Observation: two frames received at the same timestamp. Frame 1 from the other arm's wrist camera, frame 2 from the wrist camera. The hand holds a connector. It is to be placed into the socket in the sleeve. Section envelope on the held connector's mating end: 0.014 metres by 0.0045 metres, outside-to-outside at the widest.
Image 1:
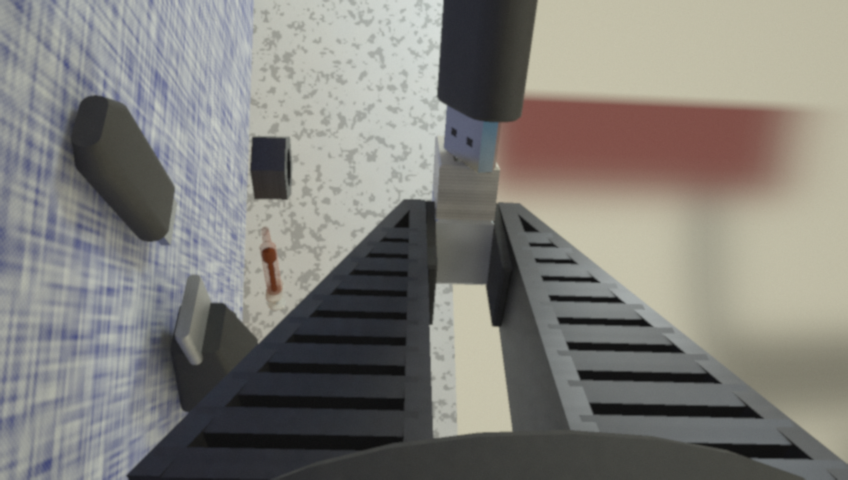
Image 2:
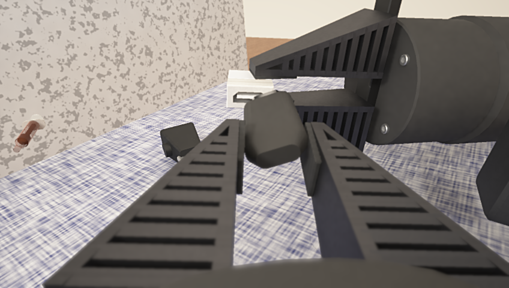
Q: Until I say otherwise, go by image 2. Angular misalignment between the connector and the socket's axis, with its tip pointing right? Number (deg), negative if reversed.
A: -1
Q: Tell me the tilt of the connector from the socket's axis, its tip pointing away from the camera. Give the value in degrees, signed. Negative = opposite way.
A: 1
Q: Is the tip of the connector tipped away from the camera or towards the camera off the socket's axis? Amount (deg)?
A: 1 degree away
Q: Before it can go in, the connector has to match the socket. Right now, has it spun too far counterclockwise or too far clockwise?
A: counterclockwise
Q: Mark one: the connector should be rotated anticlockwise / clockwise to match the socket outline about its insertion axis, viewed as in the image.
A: clockwise
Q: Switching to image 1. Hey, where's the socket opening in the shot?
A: (464,149)
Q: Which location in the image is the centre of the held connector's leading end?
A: (470,160)
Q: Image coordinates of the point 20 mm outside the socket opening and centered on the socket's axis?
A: (474,36)
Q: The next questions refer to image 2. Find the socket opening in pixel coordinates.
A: (249,97)
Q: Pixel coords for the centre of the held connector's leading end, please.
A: (266,97)
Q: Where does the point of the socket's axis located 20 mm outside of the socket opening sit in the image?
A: (250,116)
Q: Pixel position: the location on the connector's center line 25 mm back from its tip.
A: (271,121)
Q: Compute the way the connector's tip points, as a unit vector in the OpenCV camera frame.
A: [-0.04, -0.47, 0.88]
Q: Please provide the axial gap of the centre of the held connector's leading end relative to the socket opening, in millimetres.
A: 0.2
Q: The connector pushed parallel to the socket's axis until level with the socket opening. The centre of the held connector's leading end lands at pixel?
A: (266,97)
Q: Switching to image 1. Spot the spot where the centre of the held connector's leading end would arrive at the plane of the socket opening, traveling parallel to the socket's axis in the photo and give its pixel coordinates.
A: (470,161)
